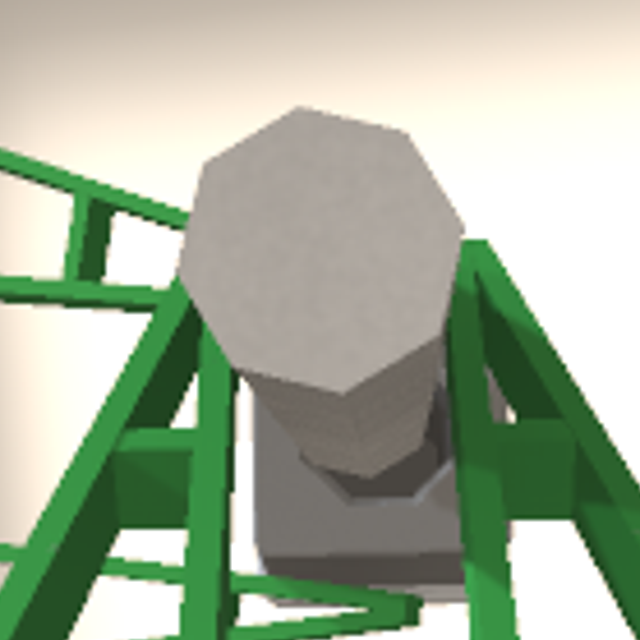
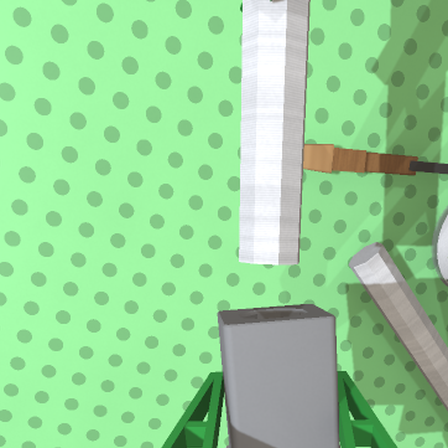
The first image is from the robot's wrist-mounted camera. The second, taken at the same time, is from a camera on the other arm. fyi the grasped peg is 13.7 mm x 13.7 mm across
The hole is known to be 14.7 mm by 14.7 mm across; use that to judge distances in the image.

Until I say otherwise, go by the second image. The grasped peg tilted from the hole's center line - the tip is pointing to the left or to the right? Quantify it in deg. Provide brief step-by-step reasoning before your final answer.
Tip at [269, 262]
50 mm back along its center line: [276, 23]
If it were straight, that would be at [254, 24]
The difference has a component of 21.9 px to the right
At about 4.66 px/mm, that's 21.9 / 4.66 = 4.7 mm
Its tail end leans asin(4.7 / 50) = 5° that way, so its tip points to the left
Answer: Left, 5°
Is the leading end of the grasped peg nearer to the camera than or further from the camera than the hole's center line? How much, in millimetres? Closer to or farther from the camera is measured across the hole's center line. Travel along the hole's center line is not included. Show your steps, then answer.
Tip at [269, 262], hole at [272, 313]
Gap along the axis ≈ 12.4 mm
Pushed straight in, it lands at [272, 314]
Its miss has a component of 1.3 px nearer to the camera
Scale that way ≈ 0.58 px/mm
Offset = 1.3 / 0.58 = 2.2 mm
Answer: Nearer, 2.2 mm
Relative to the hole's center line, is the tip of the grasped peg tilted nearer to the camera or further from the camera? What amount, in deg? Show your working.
If it were straight, the grasped peg would be seen about 87° from end-on
It's seen about 86° from end-on
Its tail end leans 87 - 86 = 1° nearer to the camera, so its tip points further from the camera
Answer: Further, 1°
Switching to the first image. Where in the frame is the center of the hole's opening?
[380, 424]
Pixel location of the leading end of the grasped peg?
[358, 401]
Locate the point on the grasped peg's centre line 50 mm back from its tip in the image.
[344, 347]
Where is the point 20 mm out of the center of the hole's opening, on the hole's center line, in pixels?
[383, 389]
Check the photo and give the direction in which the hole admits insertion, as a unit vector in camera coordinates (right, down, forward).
[-0.01, 0.25, 0.97]
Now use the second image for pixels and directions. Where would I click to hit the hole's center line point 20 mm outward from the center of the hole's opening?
[267, 229]
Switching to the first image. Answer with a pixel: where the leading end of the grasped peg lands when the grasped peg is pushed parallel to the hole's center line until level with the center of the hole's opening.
[357, 422]
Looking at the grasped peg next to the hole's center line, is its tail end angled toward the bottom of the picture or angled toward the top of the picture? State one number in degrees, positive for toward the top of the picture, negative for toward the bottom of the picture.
-5
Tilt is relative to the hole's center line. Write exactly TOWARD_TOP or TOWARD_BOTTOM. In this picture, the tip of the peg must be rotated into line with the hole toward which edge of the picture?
TOWARD_BOTTOM
